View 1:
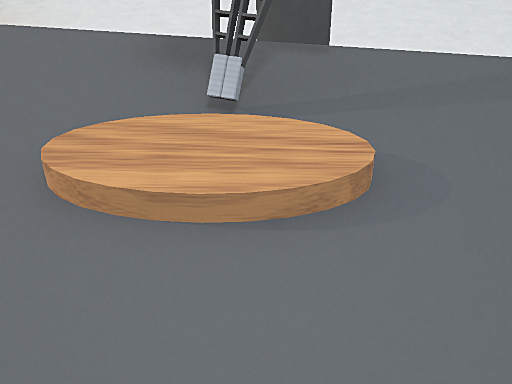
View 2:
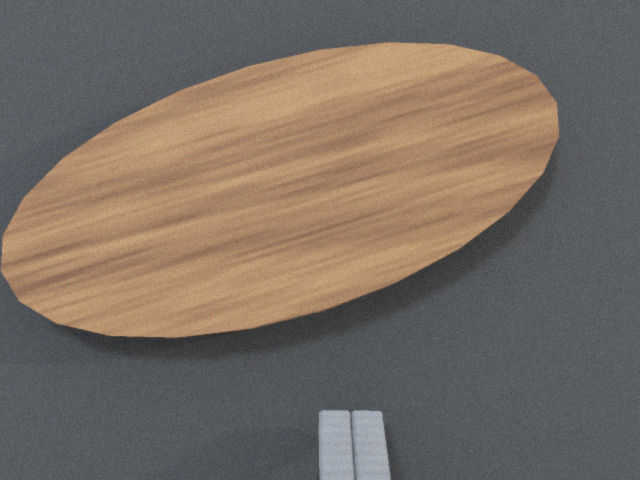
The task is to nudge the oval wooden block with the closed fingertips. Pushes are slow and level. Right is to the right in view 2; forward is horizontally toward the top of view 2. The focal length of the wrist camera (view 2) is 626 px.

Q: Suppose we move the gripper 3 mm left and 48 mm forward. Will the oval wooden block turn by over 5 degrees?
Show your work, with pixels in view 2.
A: The push goes from (350, 420) to (339, 227).
In view 2, it goes mostly up.
The center of mass is at (287, 190).
The push's line passes right of the center of mass.
Pushing up, right of the center of mass, turns it counterclockwise.
Answer: Yes.
